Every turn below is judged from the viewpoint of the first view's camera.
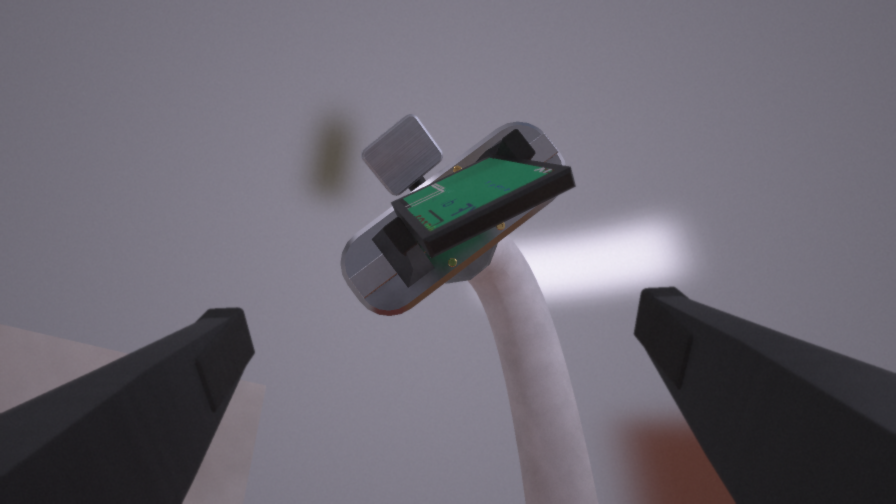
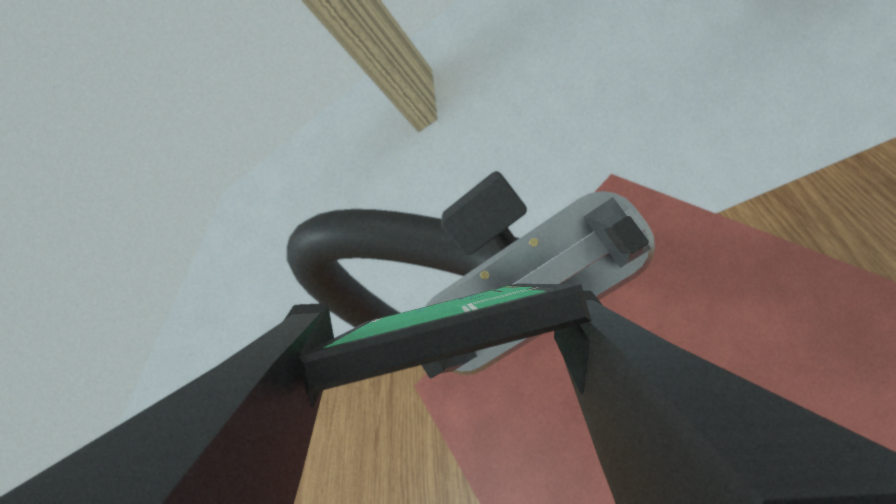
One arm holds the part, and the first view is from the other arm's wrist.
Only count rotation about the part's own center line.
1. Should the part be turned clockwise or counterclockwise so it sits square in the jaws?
Counterclockwise
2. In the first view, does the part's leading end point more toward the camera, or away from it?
Toward
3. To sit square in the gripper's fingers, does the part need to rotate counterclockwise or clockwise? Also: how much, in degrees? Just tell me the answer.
Counterclockwise, 11°
